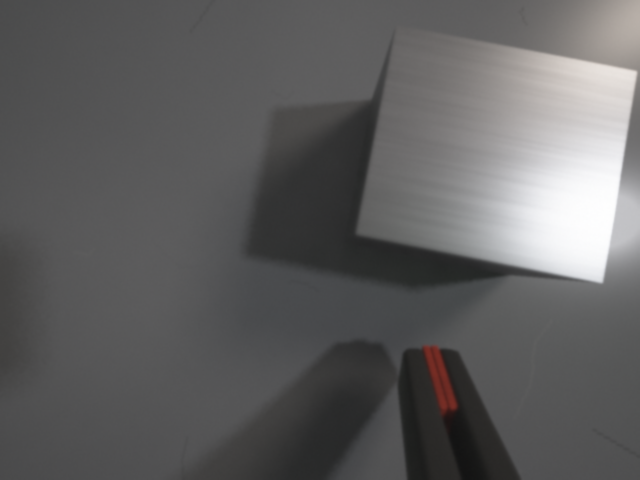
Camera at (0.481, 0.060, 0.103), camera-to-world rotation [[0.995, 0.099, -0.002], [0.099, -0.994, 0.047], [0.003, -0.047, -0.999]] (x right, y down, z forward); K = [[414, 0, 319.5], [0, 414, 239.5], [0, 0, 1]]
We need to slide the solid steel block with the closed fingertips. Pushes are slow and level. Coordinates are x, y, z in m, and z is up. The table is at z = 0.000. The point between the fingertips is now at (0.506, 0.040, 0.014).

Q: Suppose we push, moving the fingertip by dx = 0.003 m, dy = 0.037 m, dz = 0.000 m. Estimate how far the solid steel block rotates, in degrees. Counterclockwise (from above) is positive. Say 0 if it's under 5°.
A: 0
